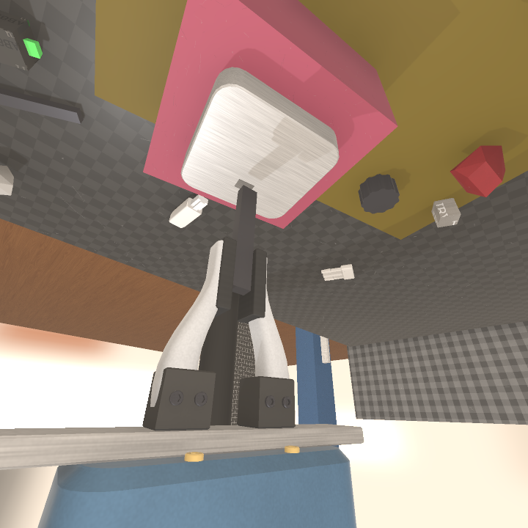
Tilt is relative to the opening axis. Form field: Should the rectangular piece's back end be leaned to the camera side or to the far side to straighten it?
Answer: The back end should be leaned 3° to the far side.
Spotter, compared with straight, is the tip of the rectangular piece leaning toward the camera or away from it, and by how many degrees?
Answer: Away from the camera, 3°
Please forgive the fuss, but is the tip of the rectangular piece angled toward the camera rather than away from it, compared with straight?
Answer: No
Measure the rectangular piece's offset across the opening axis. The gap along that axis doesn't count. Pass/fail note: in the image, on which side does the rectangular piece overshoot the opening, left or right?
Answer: Right
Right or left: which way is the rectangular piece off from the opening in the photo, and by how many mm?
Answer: Right, 2.2 mm
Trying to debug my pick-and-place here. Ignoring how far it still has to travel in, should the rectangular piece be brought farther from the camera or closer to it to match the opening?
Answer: Farther
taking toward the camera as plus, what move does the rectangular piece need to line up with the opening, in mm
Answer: -5.5 mm
